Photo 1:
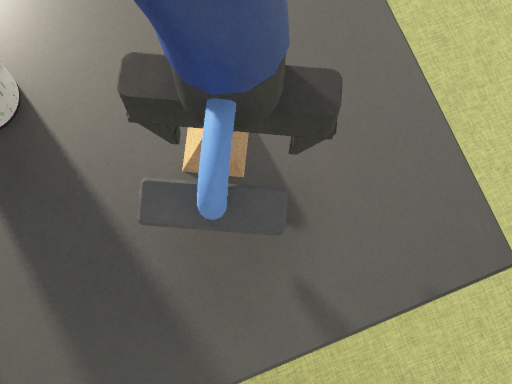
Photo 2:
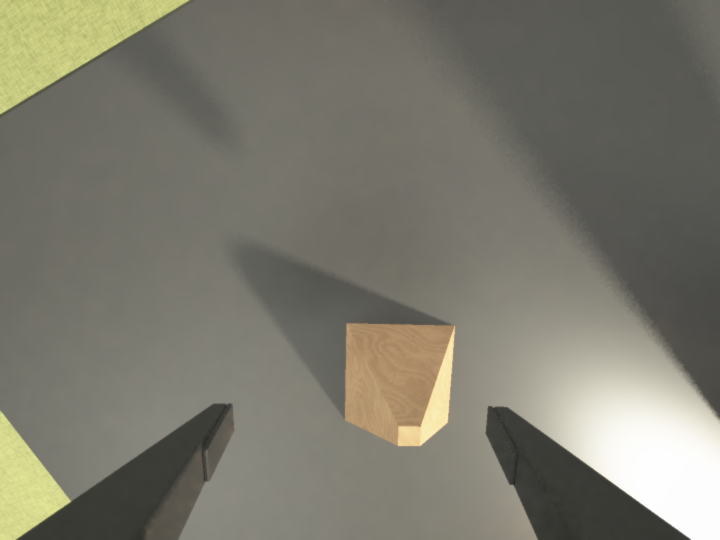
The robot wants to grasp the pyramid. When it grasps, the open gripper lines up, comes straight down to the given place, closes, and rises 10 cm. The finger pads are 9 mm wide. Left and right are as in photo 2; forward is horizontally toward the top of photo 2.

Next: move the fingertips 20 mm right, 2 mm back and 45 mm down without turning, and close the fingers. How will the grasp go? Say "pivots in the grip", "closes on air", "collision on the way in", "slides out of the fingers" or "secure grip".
secure grip

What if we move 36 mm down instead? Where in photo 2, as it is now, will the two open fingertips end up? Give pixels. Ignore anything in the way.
(262, 362) and (459, 364)

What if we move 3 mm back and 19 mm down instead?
(251, 391) and (469, 393)

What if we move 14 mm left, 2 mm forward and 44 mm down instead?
(230, 348) and (418, 350)

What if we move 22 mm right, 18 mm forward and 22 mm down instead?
(318, 328) and (540, 330)

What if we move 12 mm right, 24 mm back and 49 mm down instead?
(301, 401) and (477, 403)
